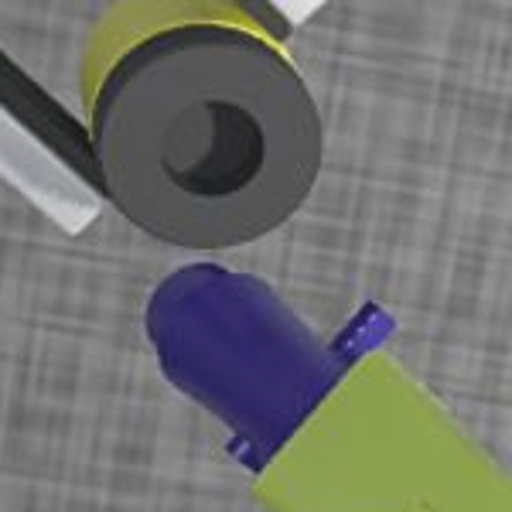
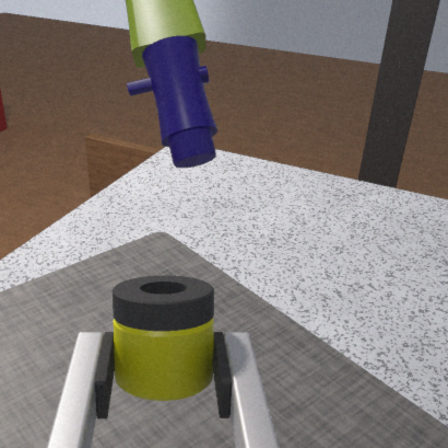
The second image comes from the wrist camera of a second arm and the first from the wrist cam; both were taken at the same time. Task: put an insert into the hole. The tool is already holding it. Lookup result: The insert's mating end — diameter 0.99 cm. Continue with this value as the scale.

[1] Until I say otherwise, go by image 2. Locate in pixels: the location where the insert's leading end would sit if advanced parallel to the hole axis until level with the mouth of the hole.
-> (194, 289)
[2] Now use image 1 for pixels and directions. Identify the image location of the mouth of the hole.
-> (212, 149)
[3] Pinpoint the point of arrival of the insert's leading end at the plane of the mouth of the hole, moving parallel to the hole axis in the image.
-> (153, 186)
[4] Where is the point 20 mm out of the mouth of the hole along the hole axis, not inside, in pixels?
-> (242, 224)
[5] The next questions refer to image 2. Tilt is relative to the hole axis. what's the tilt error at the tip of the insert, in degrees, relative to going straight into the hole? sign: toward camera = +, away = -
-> +19°
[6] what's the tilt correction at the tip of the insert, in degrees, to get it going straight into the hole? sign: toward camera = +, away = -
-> -19°
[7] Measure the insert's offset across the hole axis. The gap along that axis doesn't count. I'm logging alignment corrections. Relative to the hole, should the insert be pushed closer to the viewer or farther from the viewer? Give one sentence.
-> It should be pushed farther from the viewer.
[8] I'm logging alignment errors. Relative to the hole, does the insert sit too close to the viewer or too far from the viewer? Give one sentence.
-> It sits too close to the viewer.
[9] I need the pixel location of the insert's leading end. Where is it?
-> (195, 161)
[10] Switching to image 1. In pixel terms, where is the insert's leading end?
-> (190, 306)
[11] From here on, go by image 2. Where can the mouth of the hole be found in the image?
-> (163, 287)
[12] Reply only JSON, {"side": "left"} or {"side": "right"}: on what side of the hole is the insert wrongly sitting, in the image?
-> {"side": "right"}
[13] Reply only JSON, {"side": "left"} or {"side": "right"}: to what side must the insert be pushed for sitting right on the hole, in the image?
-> {"side": "left"}
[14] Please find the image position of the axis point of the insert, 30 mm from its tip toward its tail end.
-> (165, 33)
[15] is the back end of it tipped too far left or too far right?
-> left
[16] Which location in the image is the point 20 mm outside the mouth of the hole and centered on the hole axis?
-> (162, 203)
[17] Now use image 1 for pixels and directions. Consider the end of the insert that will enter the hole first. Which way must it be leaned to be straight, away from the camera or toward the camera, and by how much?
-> Away from the camera, 11°
